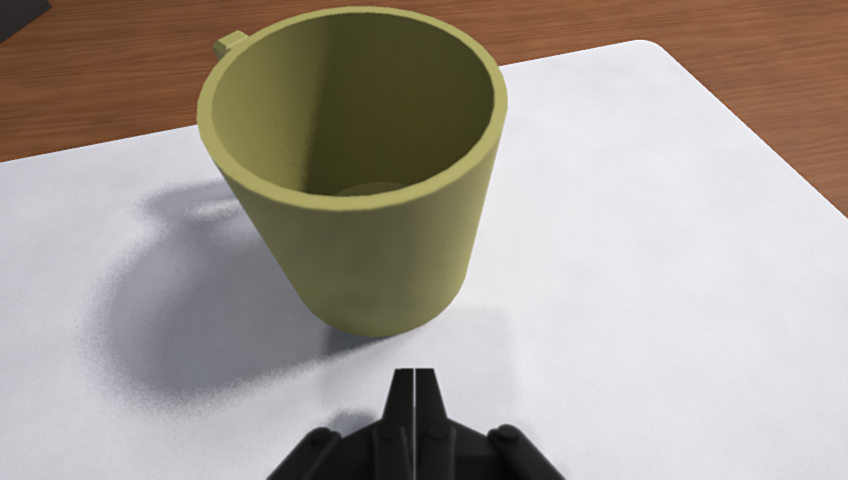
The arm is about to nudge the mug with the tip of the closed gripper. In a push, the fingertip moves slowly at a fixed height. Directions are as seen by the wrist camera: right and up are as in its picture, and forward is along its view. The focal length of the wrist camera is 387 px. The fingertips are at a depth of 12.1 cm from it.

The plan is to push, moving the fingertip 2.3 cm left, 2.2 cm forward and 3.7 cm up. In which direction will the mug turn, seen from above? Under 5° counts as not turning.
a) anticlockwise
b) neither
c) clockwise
c

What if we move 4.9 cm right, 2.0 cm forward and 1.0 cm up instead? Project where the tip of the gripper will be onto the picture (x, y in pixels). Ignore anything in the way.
(551, 337)

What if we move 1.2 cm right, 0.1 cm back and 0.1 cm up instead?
(453, 385)

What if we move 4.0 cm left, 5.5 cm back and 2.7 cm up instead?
(173, 352)
